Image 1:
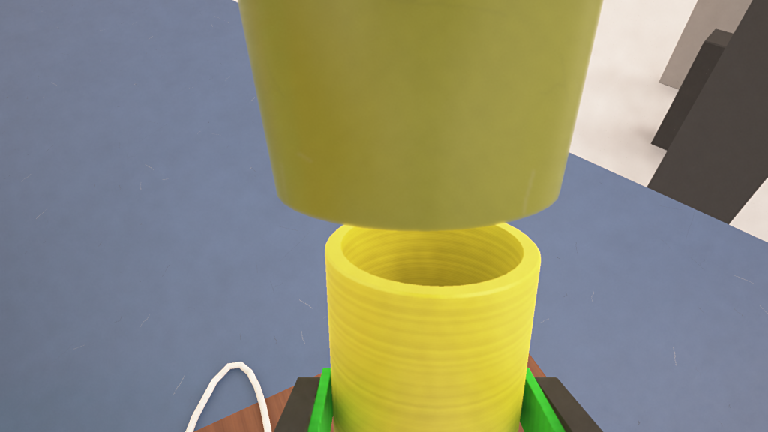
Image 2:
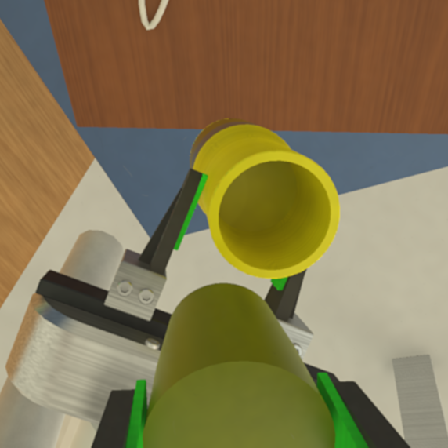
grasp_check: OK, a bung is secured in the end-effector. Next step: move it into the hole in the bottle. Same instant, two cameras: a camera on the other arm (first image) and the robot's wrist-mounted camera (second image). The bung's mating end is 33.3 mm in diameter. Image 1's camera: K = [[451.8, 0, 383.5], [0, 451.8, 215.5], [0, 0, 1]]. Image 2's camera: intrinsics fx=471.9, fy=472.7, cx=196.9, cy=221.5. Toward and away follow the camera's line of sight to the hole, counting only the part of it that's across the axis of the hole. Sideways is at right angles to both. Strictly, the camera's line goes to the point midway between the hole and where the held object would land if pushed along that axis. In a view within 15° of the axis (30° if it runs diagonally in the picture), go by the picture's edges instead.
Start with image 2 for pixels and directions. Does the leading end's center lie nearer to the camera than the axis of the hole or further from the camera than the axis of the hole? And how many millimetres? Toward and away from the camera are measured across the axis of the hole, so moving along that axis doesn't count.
18.6 mm further
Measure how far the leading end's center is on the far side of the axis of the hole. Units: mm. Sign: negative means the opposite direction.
18.6
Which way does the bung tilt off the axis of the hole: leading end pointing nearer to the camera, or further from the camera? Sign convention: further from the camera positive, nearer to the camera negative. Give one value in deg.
1
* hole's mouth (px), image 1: (430, 242)
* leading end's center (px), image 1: (415, 180)
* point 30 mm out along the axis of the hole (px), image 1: (437, 77)
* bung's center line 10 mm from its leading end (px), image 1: (415, 83)
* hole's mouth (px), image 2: (274, 217)
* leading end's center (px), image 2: (222, 333)
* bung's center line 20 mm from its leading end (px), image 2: (228, 375)
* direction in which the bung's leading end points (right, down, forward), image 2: [-0.02, -0.25, 0.97]
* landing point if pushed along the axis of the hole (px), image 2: (216, 300)
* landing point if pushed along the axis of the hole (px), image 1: (411, 343)
